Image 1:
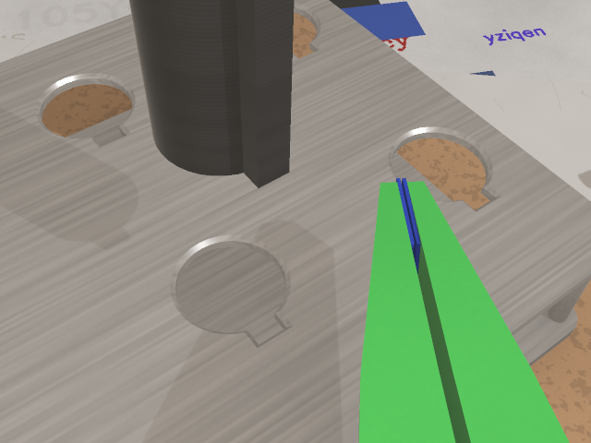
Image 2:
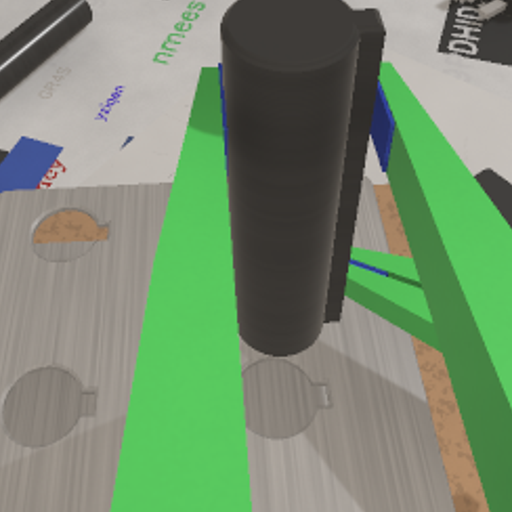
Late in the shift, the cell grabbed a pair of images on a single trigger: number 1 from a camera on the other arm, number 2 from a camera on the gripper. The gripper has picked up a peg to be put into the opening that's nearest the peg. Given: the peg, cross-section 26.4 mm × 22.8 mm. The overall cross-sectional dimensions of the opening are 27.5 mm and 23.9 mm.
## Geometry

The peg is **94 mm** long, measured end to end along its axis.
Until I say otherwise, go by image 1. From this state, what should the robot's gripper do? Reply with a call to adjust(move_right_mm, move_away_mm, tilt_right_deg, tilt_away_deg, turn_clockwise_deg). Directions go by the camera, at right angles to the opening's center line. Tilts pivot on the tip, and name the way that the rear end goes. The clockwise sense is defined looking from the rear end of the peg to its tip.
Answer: adjust(-0.2, -0.1, 0, 0, 0)

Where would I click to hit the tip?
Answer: (221, 131)

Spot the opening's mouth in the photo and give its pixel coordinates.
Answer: (230, 281)

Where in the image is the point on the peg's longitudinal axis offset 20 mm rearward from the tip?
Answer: (214, 31)

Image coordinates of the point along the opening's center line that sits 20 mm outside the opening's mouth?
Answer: (226, 222)

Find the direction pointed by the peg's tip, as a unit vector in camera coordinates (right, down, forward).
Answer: [-0.02, 0.64, 0.77]

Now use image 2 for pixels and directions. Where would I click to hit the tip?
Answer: (277, 316)

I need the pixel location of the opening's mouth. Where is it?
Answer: (274, 394)

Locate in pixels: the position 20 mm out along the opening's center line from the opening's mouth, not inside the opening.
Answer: (276, 362)

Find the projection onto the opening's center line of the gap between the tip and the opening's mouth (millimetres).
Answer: 44 mm

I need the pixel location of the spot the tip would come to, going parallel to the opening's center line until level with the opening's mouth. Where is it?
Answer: (274, 393)

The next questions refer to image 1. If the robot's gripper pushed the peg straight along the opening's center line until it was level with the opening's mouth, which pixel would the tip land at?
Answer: (231, 281)
